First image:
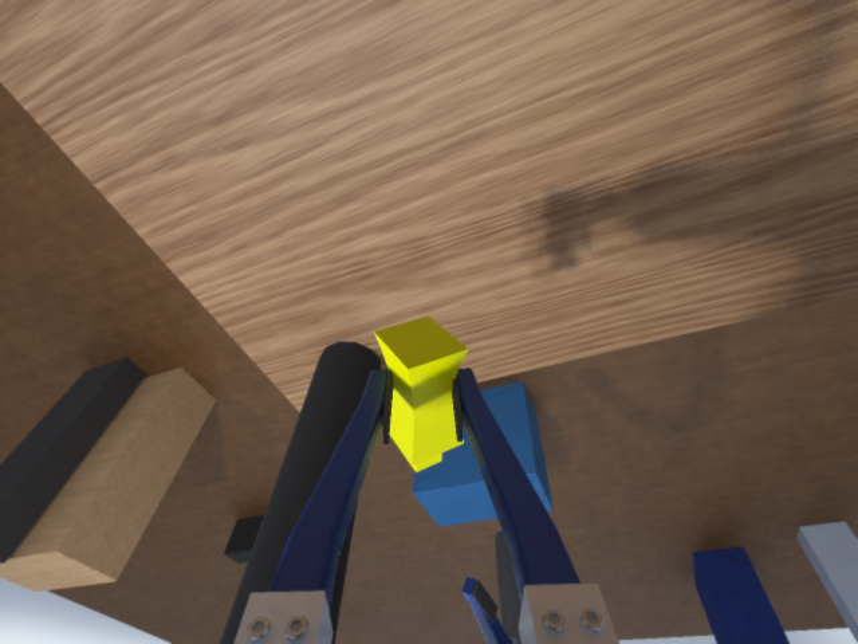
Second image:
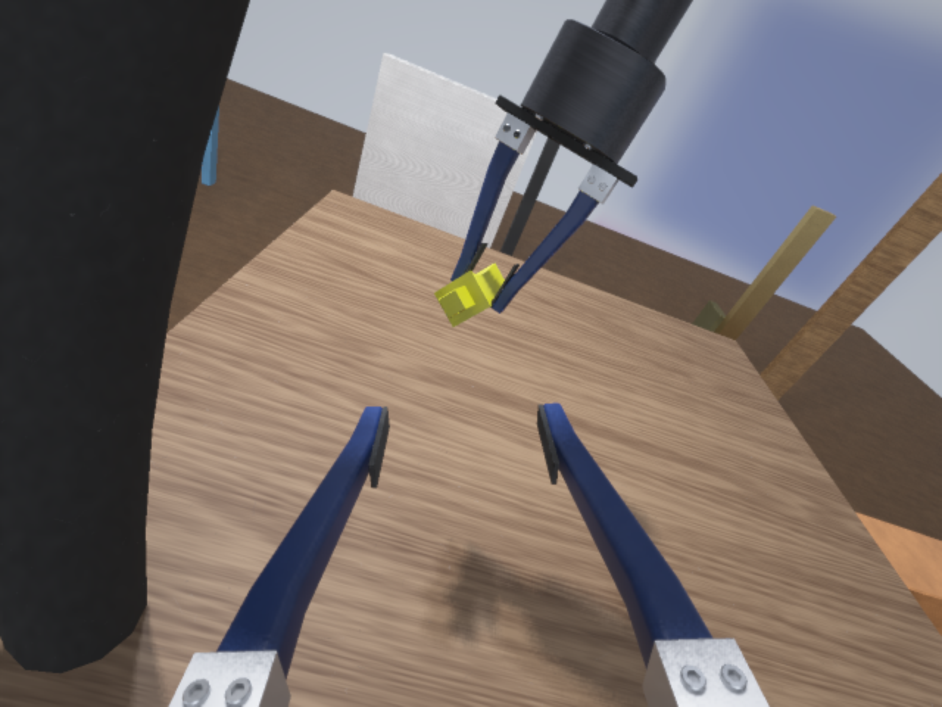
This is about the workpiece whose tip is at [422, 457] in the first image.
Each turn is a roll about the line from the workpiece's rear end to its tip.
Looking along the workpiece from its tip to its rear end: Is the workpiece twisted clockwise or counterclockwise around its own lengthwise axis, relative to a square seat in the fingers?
clockwise
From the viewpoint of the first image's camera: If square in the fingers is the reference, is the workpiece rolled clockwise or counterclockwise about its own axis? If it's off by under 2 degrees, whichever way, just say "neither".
counterclockwise
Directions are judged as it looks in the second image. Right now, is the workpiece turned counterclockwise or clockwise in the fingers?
clockwise
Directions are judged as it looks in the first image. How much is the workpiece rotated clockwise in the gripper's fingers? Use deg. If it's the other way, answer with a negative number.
-29
